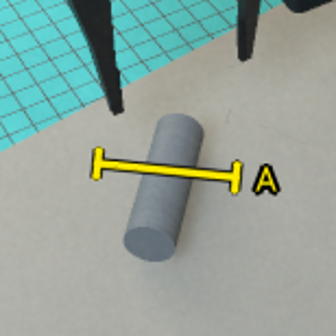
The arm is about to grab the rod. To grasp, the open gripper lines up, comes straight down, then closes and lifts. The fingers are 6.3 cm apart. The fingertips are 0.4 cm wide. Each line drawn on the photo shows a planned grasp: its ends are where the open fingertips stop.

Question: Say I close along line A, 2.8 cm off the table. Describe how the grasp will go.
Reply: The fingers miss it, and close on air.
